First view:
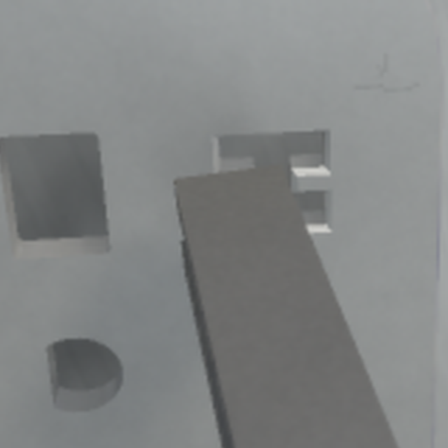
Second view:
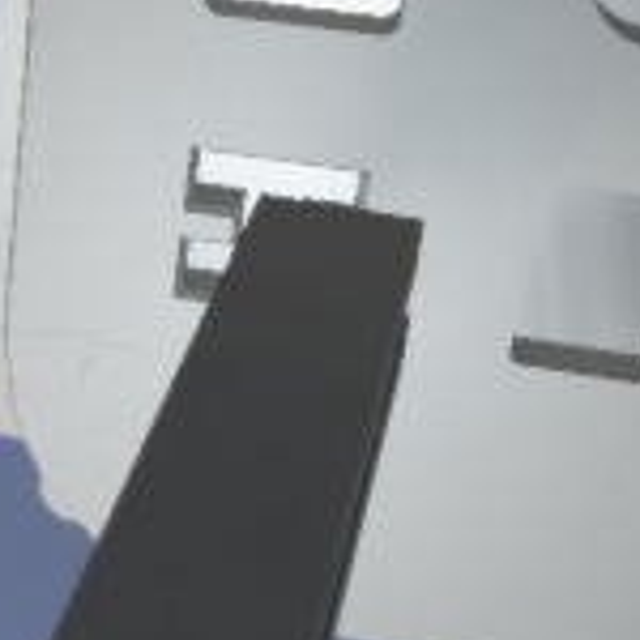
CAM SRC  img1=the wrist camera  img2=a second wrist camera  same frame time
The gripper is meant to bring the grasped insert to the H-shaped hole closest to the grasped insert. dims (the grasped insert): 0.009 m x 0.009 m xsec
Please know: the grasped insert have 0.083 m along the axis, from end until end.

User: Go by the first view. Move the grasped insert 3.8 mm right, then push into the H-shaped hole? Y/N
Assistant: No. Swing the grasped insert's back end 7° left, pivoting on its tip. Then make that move, and slide it straight in.
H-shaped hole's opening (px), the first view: [273, 185]
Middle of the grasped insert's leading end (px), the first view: [231, 216]
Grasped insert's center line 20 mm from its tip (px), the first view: [270, 344]
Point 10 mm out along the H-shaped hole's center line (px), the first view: [278, 238]
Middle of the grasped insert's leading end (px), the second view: [332, 274]
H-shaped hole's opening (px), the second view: [268, 236]
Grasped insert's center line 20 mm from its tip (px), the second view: [267, 463]
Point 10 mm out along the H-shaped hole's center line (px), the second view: [258, 319]
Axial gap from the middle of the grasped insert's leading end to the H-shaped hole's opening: 4.6 mm
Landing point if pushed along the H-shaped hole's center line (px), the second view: [335, 238]
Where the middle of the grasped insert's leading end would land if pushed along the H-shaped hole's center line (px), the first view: [231, 192]
